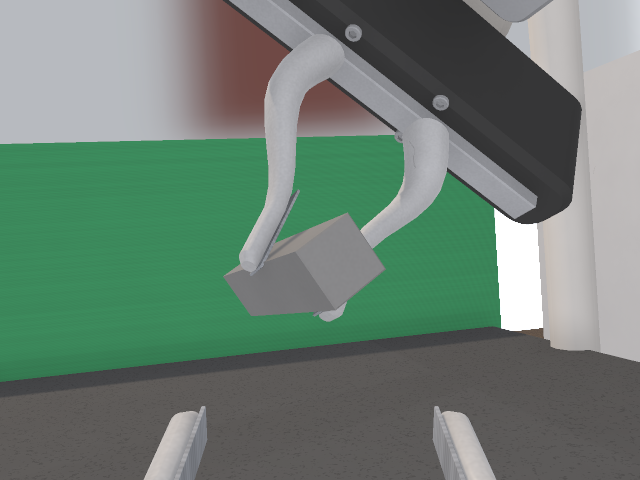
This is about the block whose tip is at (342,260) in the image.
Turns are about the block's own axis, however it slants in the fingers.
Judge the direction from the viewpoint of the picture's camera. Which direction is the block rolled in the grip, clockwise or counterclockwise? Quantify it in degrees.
22.6° clockwise
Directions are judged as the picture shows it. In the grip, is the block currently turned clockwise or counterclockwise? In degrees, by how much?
22.6° clockwise
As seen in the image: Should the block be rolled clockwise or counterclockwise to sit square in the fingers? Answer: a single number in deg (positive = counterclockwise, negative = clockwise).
22.6
